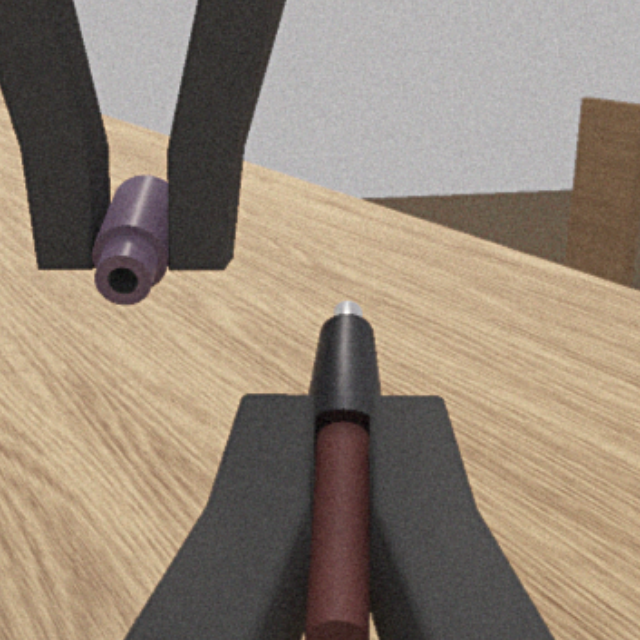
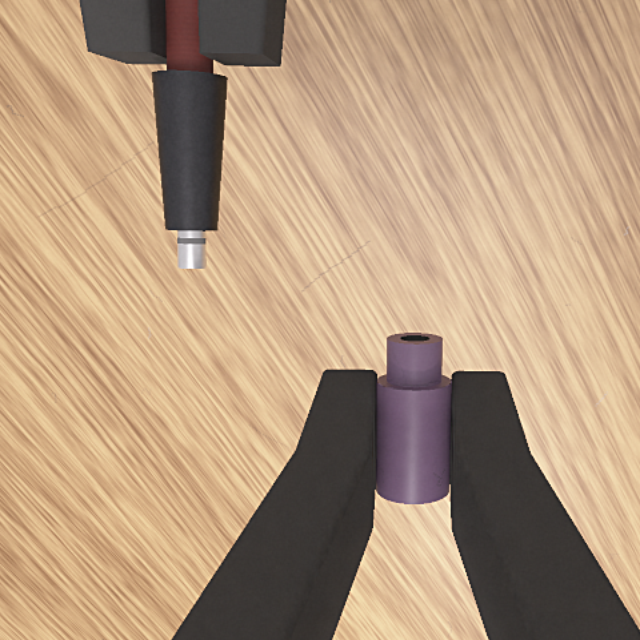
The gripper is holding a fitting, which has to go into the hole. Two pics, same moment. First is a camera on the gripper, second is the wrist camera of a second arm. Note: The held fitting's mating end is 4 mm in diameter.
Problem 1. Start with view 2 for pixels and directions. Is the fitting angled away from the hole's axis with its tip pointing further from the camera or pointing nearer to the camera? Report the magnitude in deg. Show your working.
If it were straight, the fitting would be seen about 83° from end-on
It's seen about 85° from end-on
Its rear end leans 85 - 83 = 2° further from the camera, so its tip points nearer to the camera
So: nearer, 2 deg

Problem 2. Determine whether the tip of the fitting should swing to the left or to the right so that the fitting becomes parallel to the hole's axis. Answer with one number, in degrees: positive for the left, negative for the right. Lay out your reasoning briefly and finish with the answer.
Tip at [192, 267]
30 mm back along its center line: [189, 51]
If it were straight, that would be at [183, 50]
The difference has a component of 5.2 px to the right
At about 7.47 px/mm, that's 5.2 / 7.47 = 0.7 mm
Its rear end leans asin(0.7 / 30) = 1° that way, so its tip points to the left
So: -1

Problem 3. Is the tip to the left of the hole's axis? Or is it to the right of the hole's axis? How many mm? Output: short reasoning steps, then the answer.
Tip at [192, 267], hole at [414, 338]
Gap along the axis ≈ 10.2 mm
Pushed straight in, it lands at [194, 336]
Its miss has a component of 219.9 px to the left
Scale that way ≈ 6.84 px/mm
Offset = 219.9 / 6.84 = 32.1 mm
So: left, 32.1 mm

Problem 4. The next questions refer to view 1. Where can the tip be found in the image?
[347, 312]

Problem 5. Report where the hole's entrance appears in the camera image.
[122, 280]

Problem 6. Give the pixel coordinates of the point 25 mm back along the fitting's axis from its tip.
[343, 432]

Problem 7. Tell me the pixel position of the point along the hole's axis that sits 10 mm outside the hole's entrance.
[110, 317]

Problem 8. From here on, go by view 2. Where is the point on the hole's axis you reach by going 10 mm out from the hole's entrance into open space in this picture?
[415, 271]

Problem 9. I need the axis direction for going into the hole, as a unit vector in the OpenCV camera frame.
[-0.02, 0.98, 0.21]

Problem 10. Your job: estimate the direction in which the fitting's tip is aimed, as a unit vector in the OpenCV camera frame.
[-0.03, 0.99, 0.16]

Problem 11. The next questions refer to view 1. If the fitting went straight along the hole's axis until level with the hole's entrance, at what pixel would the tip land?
[347, 275]

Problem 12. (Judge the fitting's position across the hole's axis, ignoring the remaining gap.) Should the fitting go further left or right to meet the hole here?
left
